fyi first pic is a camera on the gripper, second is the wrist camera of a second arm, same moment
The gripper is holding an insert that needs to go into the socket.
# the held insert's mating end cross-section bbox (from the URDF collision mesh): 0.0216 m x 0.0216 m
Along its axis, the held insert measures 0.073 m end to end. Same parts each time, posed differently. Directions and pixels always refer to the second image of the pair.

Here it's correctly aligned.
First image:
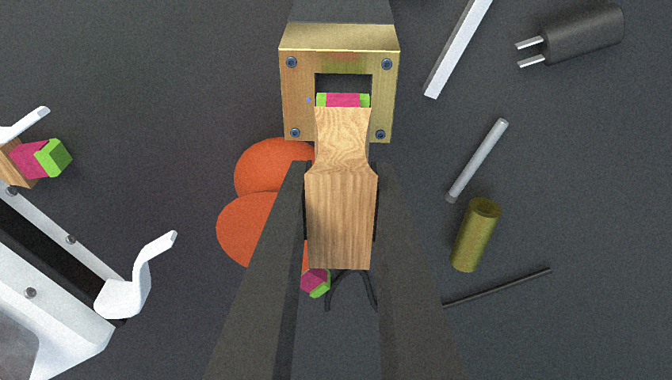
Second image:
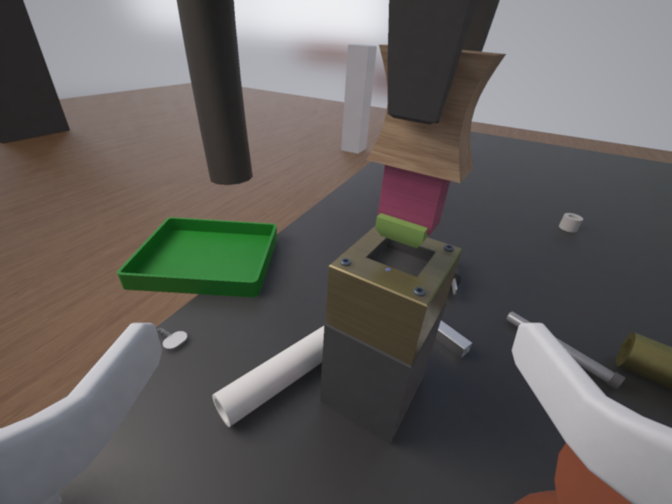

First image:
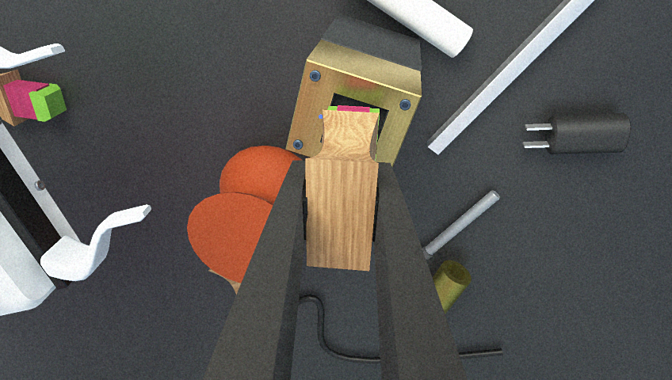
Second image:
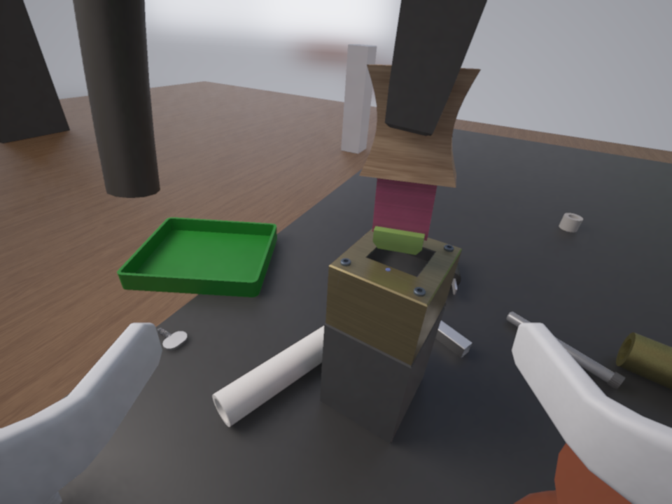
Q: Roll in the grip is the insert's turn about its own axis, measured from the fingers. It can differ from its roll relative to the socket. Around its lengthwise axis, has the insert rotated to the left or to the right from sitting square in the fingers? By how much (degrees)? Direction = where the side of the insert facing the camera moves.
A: 1° left
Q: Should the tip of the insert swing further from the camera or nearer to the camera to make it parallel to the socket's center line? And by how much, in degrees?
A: 3° further
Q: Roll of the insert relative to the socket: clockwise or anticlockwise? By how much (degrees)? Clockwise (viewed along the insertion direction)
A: 14° anticlockwise
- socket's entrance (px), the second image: [401, 254]
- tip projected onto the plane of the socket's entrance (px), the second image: [397, 252]

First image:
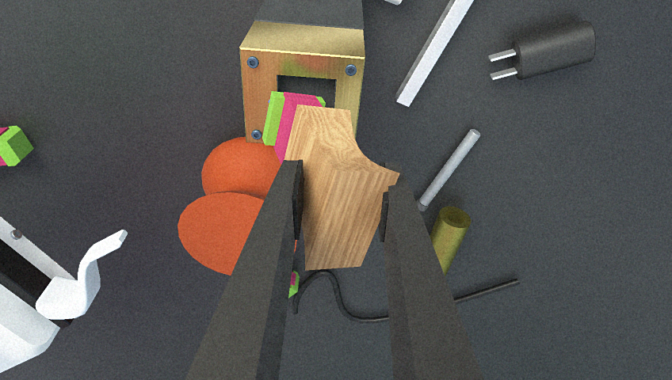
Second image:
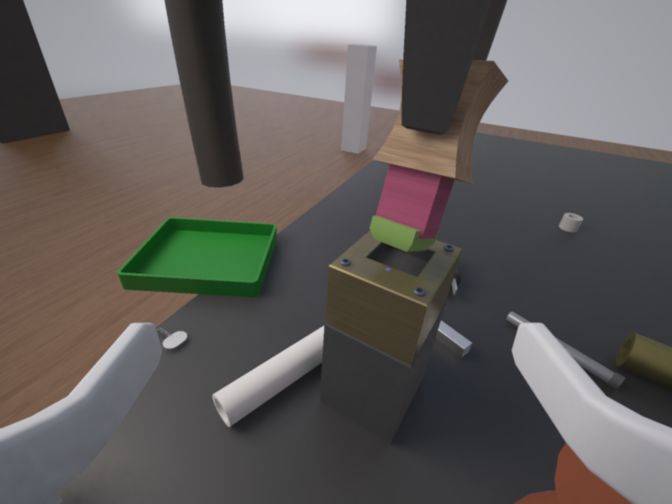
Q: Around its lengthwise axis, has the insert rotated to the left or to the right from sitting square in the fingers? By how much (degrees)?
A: 16° left
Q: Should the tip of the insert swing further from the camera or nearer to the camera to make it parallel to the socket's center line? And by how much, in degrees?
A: 20° further
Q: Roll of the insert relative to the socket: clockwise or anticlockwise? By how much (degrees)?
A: 12° clockwise
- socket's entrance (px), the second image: [401, 254]
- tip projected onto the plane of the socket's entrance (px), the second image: [396, 260]

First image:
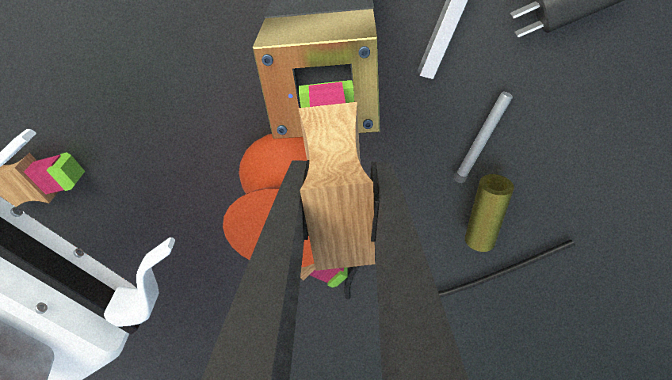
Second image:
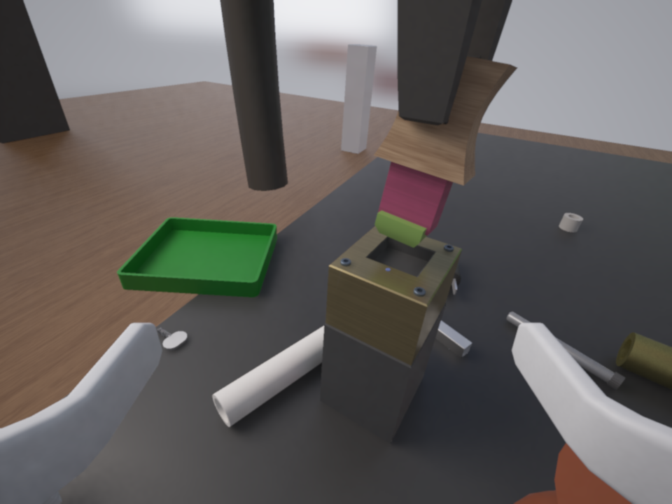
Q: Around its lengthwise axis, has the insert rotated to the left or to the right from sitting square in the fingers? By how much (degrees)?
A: 5° right
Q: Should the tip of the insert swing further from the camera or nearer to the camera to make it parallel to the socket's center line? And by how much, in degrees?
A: 4° further
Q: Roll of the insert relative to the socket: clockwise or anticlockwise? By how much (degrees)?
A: 1° clockwise
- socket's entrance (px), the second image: [401, 254]
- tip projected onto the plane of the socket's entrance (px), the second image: [399, 251]

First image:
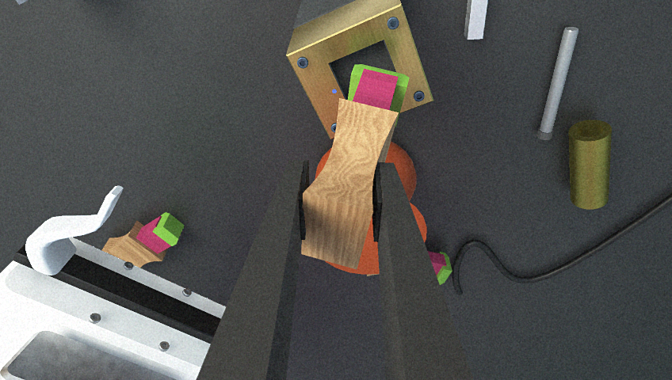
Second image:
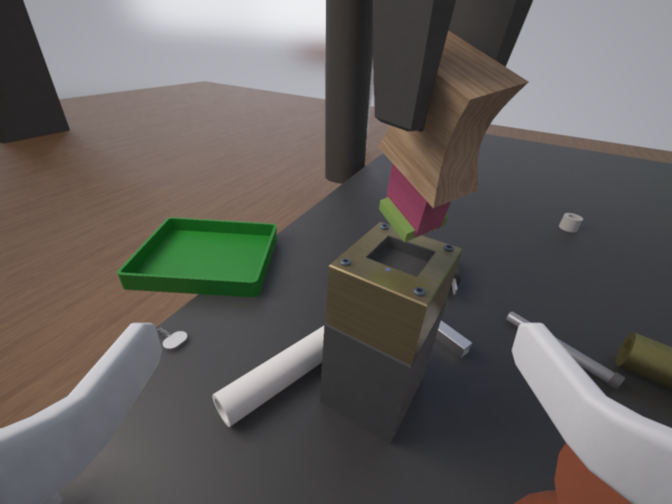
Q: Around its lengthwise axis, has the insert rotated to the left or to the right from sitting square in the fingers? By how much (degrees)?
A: 4° left
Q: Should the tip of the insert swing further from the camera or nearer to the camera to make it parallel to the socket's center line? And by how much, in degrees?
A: 21° nearer
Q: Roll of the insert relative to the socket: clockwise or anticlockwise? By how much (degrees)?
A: 31° clockwise
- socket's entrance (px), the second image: [401, 254]
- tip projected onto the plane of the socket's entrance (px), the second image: [404, 248]
